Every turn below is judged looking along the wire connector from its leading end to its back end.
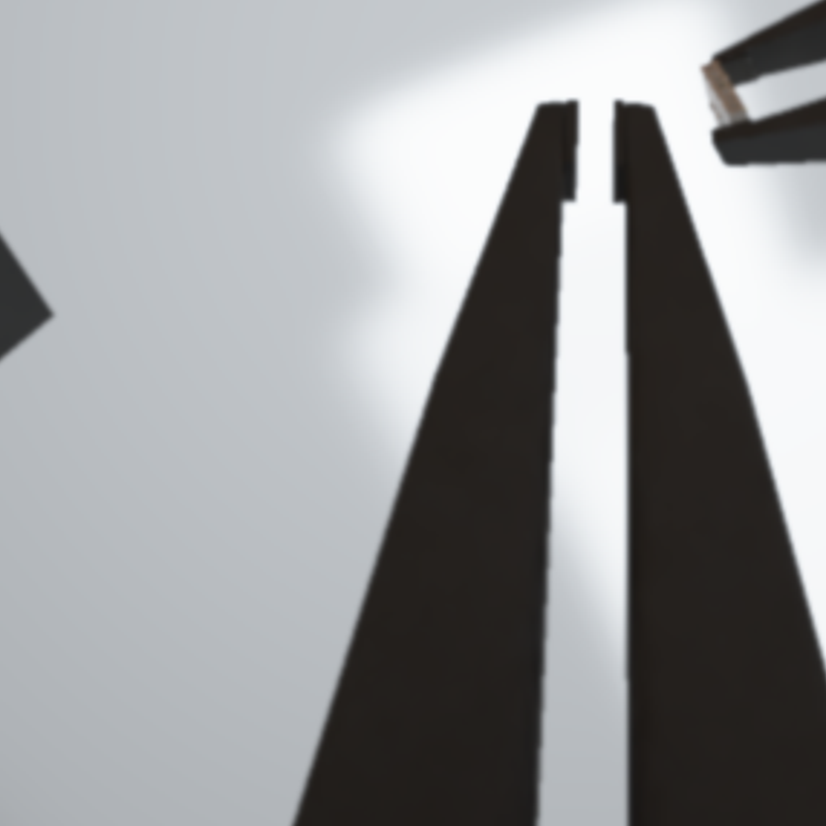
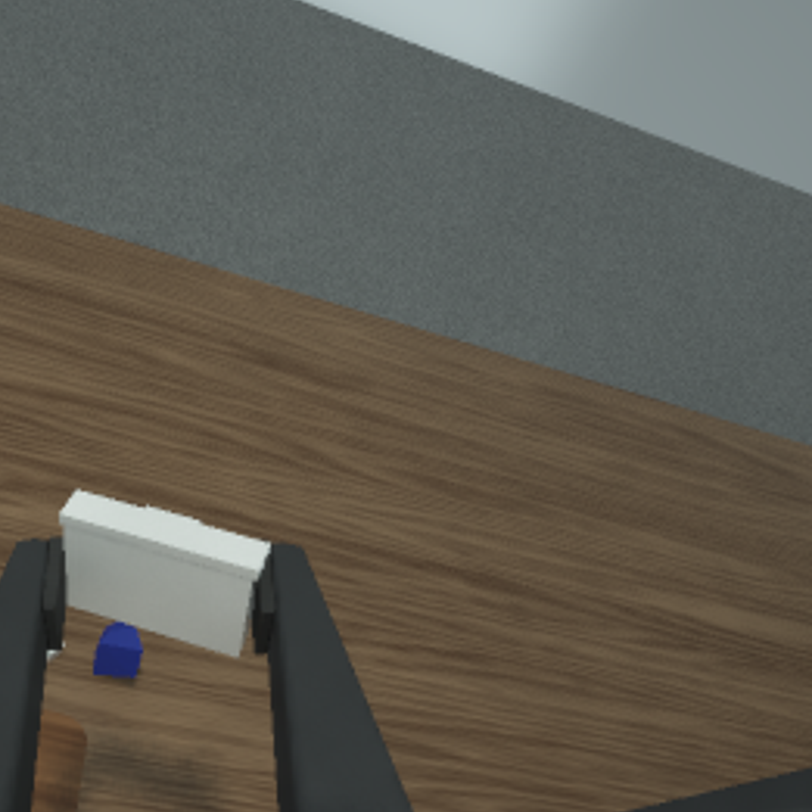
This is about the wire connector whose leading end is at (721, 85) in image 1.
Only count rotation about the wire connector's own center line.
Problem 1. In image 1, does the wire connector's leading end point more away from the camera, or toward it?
toward
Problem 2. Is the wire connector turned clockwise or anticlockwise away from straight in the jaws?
anticlockwise
